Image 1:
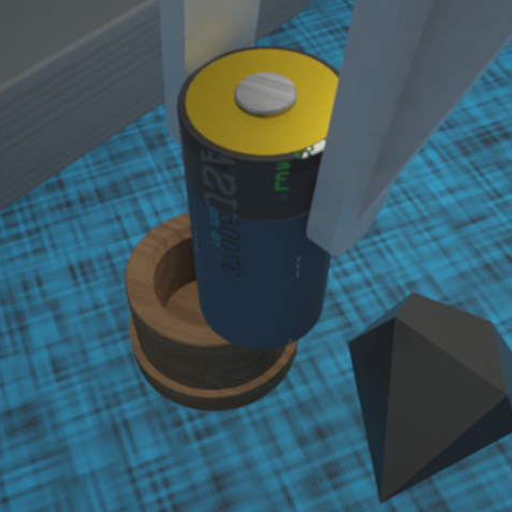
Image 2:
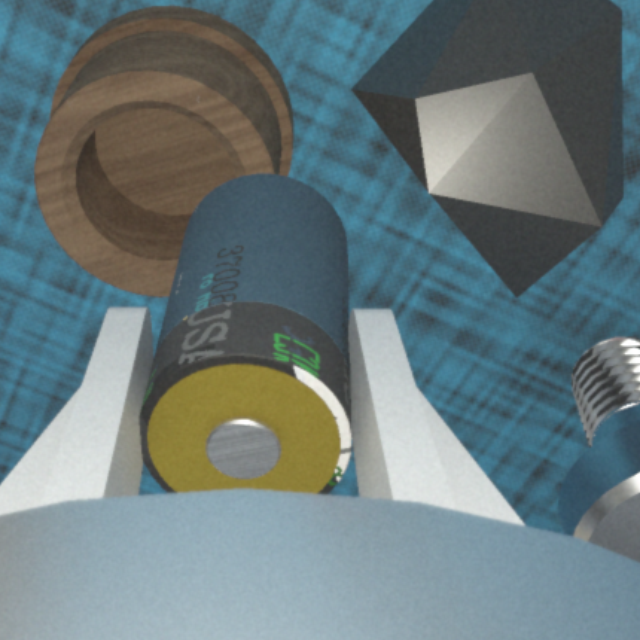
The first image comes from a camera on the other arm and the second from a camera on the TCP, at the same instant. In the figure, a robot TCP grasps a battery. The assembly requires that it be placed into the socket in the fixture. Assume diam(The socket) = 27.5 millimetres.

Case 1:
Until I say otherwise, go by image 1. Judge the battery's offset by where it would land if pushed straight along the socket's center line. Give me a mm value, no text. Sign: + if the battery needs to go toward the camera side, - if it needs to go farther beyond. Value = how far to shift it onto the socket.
-16.0
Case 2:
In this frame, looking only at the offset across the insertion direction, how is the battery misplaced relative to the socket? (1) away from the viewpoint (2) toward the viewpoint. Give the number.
2
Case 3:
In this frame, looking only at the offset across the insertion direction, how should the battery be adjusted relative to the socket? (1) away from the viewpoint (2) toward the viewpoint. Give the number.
1
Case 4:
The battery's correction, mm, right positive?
-11.1 mm
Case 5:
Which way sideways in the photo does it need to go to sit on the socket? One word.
left
